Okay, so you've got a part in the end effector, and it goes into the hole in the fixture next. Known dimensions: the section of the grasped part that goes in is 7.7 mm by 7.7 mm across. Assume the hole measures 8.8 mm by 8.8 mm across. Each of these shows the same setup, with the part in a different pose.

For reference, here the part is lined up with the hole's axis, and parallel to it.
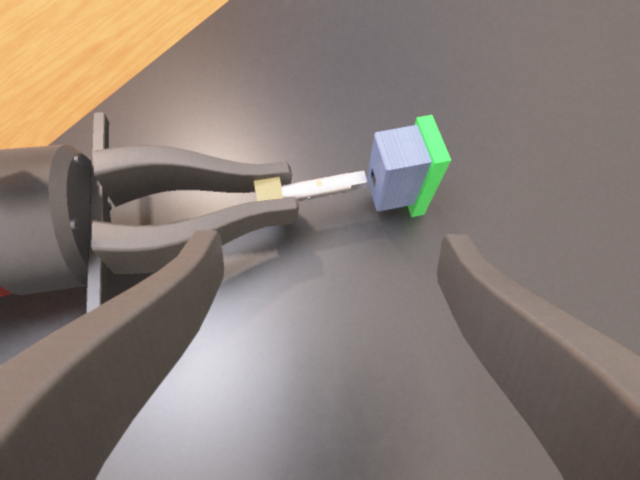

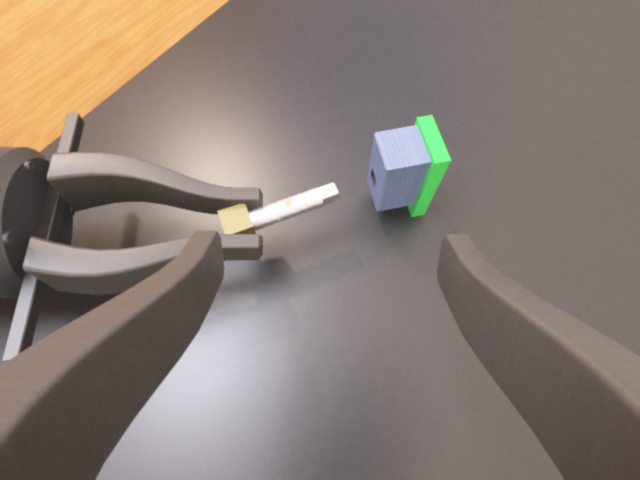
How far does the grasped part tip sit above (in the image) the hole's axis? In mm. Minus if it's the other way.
-3.4

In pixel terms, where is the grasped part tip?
[336, 191]

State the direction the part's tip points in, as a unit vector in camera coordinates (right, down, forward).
[0.93, -0.34, 0.15]

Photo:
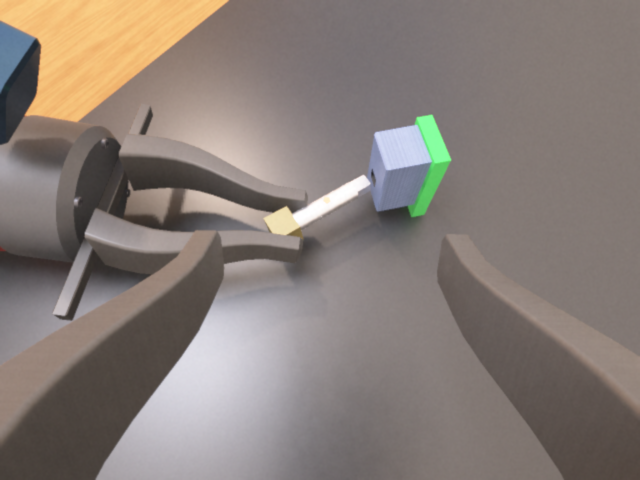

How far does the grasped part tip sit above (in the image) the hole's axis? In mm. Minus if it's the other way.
-2.0

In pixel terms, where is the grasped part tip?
[367, 182]

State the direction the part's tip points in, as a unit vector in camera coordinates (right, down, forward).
[0.85, -0.49, 0.19]

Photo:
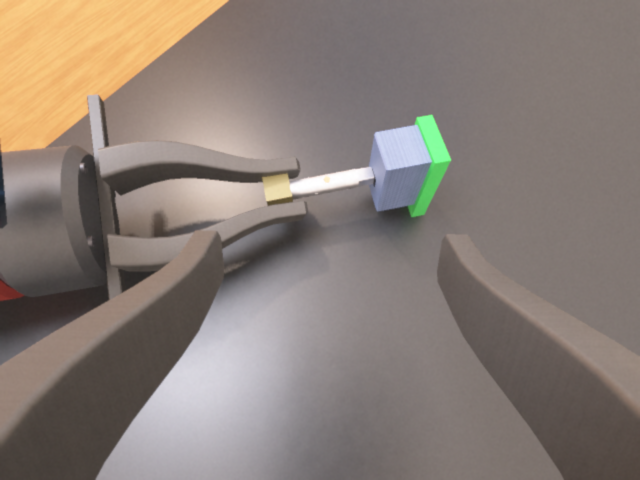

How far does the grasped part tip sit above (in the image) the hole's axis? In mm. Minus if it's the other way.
1.6

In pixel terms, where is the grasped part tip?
[372, 175]

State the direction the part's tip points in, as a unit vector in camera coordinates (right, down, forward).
[0.98, -0.19, 0.08]

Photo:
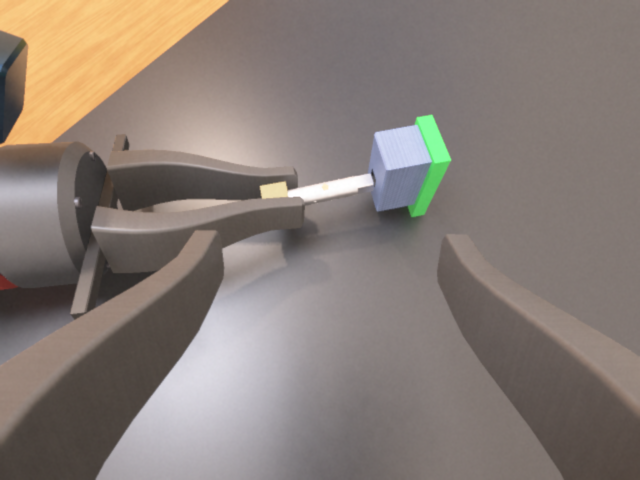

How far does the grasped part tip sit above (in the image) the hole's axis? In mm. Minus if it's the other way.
-2.2

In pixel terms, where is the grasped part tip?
[371, 182]

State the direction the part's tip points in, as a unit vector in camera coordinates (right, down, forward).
[0.98, -0.21, 0.04]

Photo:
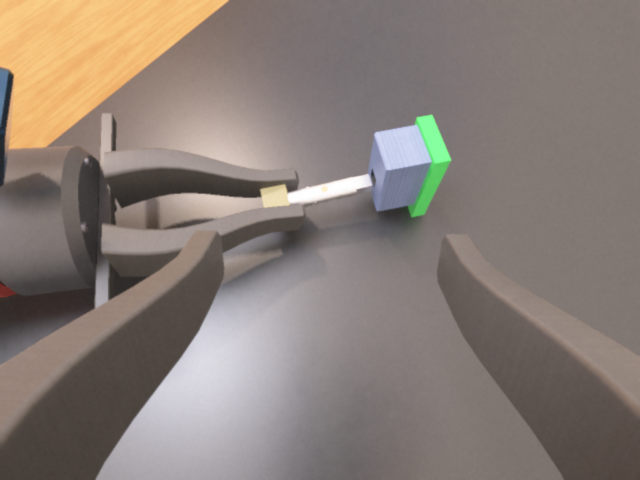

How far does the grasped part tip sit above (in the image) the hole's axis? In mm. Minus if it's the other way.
-2.2

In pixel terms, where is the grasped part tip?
[370, 182]

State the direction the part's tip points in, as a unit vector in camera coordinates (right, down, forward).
[0.97, -0.23, 0.03]
